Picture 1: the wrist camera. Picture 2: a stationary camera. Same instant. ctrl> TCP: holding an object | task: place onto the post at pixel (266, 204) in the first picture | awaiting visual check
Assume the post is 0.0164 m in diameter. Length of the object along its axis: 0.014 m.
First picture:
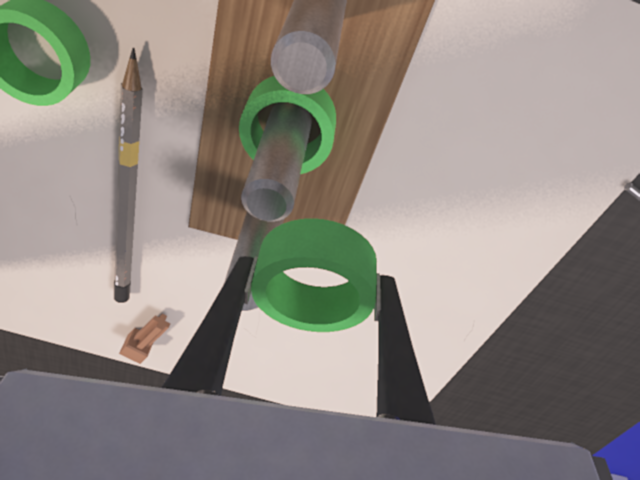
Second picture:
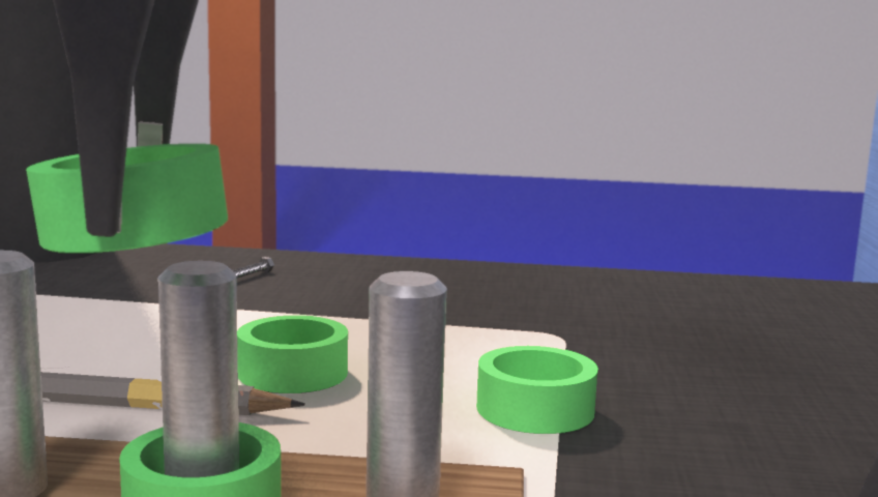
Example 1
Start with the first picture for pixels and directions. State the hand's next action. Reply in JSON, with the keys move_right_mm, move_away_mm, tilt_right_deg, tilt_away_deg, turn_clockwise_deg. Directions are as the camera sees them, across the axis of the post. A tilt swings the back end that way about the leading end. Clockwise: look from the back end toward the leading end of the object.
{"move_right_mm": -18.6, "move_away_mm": -6.9, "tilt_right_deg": 0, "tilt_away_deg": -7, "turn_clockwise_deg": 0}
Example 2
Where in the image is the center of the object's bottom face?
(318, 259)
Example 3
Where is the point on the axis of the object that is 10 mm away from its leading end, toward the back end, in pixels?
(314, 285)
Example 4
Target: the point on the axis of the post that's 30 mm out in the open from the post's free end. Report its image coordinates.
(247, 273)
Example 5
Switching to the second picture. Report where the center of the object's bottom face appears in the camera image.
(136, 230)
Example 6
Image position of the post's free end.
(197, 267)
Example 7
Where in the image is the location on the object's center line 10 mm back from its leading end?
(128, 179)
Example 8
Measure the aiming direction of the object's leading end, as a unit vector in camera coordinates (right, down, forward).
[0.08, 0.97, 0.23]
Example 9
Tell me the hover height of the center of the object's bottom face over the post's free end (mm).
11.7
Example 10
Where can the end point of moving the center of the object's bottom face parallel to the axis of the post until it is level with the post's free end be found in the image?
(138, 289)
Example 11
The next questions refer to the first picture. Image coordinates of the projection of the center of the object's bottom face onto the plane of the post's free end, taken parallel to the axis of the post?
(321, 233)
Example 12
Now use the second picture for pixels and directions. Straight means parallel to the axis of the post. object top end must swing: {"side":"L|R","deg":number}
{"side":"R","deg":6}
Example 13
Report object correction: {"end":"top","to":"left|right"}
{"end":"top","to":"right"}
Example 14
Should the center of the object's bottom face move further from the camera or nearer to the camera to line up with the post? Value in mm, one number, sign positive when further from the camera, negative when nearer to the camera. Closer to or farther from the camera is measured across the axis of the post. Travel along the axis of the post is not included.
+16.1
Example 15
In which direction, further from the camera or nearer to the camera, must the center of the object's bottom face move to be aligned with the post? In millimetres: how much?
16.1 mm further
